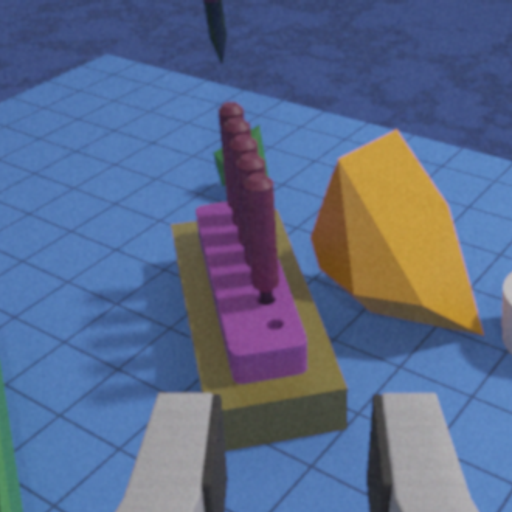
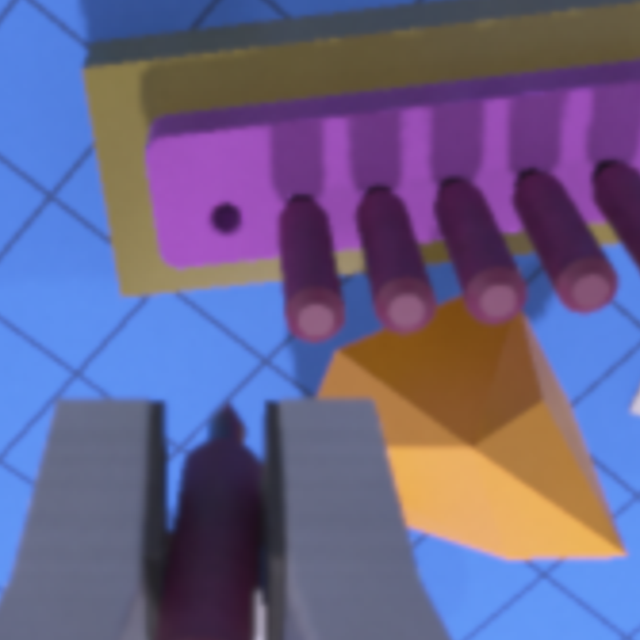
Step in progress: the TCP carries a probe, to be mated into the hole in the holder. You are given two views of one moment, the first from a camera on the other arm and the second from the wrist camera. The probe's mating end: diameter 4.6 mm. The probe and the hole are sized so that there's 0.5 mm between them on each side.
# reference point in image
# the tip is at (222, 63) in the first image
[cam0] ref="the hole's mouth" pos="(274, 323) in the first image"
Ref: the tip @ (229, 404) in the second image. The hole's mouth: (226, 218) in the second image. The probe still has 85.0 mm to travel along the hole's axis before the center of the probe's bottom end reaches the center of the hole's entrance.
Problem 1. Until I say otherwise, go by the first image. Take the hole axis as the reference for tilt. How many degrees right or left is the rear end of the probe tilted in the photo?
3.1° left.
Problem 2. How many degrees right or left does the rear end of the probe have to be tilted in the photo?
3.1° right.
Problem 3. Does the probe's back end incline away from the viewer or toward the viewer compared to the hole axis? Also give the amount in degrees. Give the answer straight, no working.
Toward, 2.5 degrees
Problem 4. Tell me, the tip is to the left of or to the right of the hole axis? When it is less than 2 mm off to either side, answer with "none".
Left
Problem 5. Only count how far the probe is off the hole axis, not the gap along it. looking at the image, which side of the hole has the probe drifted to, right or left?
left
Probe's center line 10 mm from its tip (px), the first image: (215, 23)
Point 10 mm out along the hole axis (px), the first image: (272, 298)
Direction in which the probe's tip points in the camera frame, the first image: [0.08, 0.69, 0.72]
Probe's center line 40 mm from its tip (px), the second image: (211, 586)
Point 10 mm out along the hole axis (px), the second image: (226, 239)
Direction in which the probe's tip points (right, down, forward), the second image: [0.05, -0.43, 0.90]
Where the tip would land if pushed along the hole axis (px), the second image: (229, 170)
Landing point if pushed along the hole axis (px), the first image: (246, 324)
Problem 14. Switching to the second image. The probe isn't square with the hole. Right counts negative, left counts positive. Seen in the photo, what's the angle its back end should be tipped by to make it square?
-2.5°
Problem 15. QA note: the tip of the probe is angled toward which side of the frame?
Right
